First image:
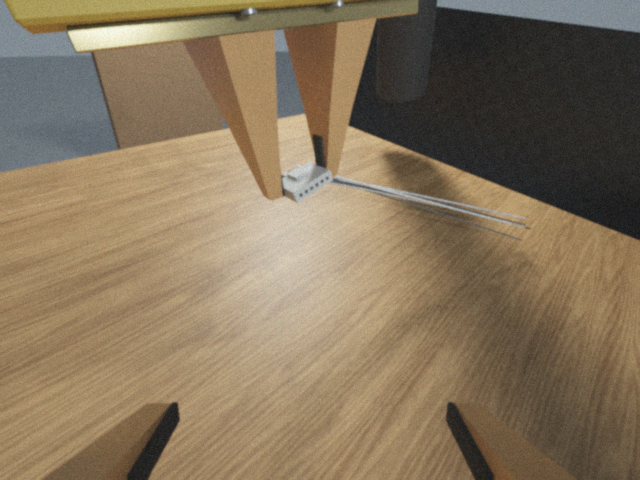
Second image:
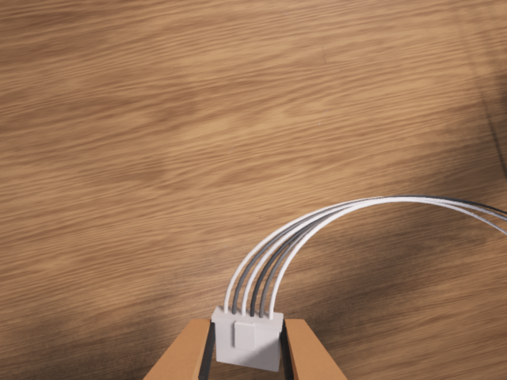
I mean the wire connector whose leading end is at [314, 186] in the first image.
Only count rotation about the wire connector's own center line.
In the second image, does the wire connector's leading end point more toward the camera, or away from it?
Away

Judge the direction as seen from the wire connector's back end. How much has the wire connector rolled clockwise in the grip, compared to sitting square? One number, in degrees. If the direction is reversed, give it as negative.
+12

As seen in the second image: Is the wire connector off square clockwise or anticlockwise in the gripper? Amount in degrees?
Clockwise, 12°
